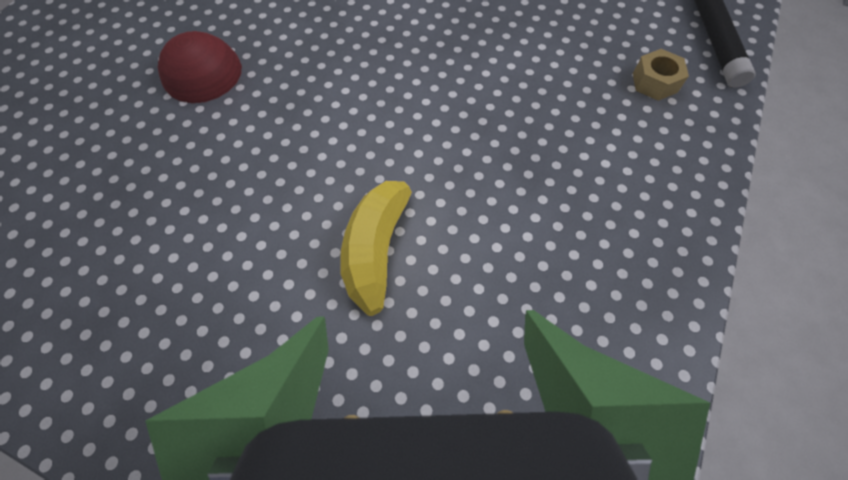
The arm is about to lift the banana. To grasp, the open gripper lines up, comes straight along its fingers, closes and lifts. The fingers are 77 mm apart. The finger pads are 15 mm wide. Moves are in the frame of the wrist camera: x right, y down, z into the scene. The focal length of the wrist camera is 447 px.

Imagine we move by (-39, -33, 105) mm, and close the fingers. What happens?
It's held firmly, and lifts cleanly.
